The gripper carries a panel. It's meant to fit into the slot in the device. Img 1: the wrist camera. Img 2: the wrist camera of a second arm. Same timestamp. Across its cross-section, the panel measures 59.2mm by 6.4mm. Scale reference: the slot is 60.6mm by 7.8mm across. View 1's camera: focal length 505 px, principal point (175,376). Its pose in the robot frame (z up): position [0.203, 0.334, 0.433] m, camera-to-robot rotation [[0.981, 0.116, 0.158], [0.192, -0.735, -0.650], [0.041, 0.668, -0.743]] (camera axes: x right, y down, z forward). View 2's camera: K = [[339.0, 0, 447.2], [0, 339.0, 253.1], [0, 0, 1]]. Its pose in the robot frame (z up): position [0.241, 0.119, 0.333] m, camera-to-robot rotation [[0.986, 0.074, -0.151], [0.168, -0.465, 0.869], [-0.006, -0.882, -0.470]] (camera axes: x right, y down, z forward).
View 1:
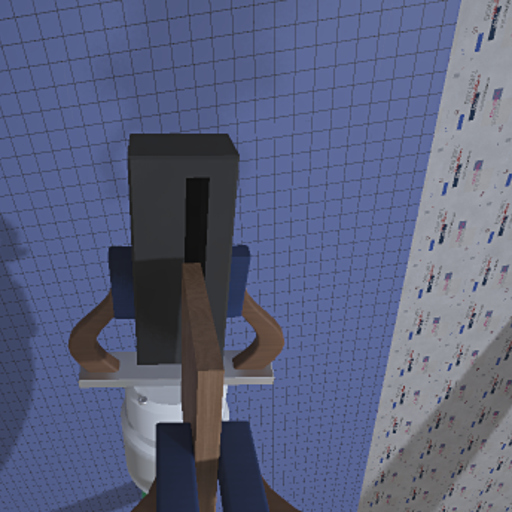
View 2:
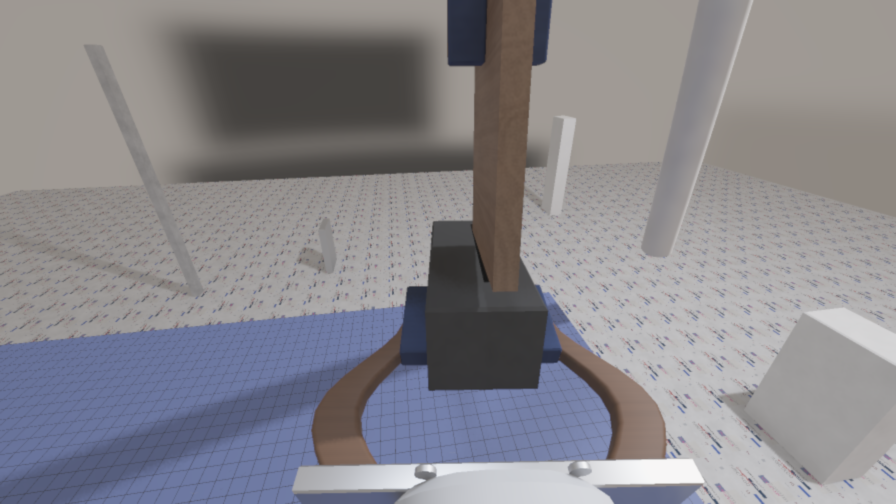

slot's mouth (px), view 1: (195,263)
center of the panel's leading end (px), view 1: (189,337)
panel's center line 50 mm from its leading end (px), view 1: (200,417)
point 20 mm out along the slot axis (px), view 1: (199,289)
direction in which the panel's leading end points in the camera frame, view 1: [-0.04, -0.55, 0.84]
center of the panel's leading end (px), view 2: (489,253)
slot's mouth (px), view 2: (484,247)
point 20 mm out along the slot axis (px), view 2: (486,200)
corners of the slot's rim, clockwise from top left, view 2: (470,223), (485,223), (506,281), (483,282)
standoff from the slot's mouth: 9 mm
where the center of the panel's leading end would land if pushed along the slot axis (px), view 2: (488,276)
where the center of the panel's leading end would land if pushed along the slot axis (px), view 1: (188,324)
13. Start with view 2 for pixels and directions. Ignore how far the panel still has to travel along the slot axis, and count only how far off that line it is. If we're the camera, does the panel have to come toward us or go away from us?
away from us
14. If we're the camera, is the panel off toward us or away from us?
toward us
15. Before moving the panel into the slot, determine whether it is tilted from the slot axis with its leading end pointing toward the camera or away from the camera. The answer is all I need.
toward
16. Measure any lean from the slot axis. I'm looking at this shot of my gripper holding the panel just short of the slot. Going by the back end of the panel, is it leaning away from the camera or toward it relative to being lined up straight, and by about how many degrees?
Away from the camera, 5°
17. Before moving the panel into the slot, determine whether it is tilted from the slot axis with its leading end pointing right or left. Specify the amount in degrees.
right, 1°
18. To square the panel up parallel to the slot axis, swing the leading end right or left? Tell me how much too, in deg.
left, 1°
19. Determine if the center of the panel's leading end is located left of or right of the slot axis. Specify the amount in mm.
right, 2 mm
